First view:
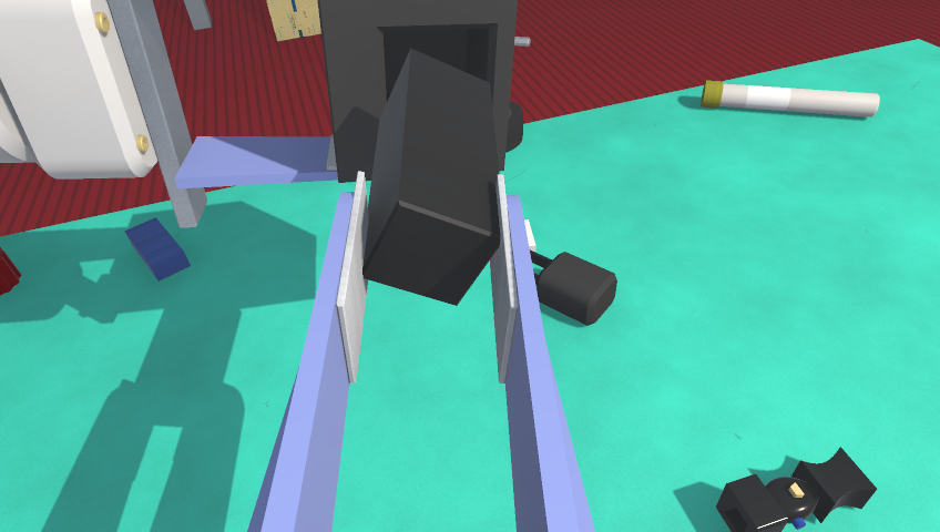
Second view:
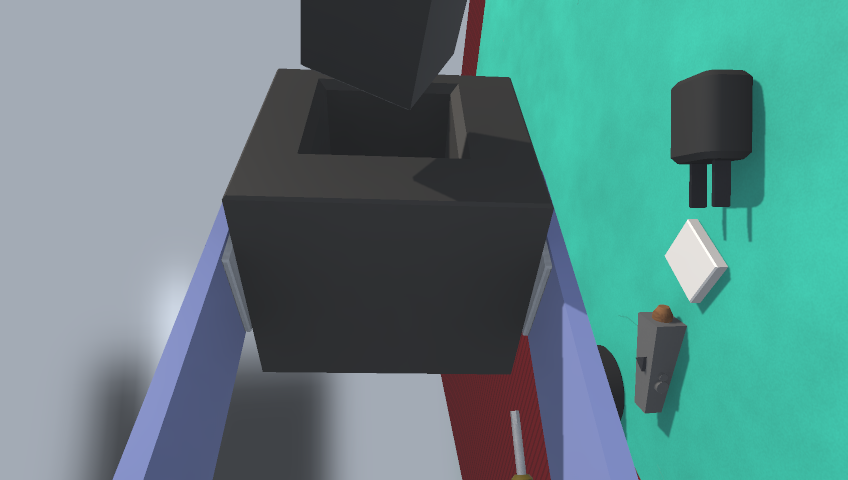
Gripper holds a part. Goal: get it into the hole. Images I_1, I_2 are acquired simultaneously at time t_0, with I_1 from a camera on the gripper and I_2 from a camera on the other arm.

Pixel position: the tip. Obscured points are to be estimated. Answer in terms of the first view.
(433, 99)

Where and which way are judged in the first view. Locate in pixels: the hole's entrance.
(438, 84)

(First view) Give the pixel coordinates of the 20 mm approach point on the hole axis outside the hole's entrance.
(450, 114)

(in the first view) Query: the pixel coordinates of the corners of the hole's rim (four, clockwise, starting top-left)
(383, 33), (490, 30), (485, 129), (388, 134)

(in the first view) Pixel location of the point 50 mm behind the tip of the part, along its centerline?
(430, 226)

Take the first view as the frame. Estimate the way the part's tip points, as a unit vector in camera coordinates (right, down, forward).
[-0.03, -0.71, 0.70]

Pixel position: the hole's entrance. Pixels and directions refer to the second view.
(386, 114)

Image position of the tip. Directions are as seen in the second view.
(380, 61)

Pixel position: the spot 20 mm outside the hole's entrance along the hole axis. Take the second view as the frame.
(387, 18)

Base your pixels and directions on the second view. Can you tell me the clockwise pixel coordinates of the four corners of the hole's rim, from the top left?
(325, 82), (451, 86), (460, 153), (308, 148)

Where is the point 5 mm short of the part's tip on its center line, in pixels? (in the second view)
(384, 37)

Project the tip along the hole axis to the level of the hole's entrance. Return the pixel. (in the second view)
(380, 122)

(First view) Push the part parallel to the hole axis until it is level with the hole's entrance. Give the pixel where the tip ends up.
(426, 81)

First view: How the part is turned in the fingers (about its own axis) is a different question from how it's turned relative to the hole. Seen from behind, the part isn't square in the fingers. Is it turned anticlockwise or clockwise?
clockwise

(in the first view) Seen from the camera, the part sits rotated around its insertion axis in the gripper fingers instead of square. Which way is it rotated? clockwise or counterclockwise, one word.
clockwise

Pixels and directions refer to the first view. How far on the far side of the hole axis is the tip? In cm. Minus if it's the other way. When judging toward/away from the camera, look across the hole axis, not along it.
-0.2

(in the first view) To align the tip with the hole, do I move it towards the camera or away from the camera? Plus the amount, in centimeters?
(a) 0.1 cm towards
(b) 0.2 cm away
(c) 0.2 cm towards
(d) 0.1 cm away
b

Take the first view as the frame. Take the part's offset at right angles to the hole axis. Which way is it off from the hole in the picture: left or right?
Left

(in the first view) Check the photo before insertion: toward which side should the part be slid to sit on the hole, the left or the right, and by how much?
The right, 3 mm

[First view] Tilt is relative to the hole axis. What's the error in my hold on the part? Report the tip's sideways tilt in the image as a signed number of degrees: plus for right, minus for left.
12°

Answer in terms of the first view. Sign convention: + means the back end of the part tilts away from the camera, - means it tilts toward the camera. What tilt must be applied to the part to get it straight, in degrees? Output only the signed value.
-3

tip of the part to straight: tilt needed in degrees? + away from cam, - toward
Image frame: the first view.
+3°

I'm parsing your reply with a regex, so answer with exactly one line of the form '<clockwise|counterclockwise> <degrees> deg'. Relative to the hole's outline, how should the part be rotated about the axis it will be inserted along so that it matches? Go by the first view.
counterclockwise 23 deg
